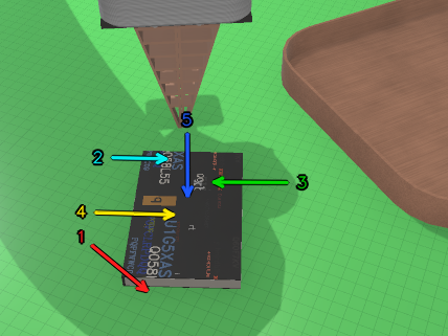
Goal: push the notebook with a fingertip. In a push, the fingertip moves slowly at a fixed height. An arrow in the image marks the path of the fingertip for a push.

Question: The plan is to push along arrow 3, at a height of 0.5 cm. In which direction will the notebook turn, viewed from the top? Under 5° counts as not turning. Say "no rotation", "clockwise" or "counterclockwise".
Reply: counterclockwise
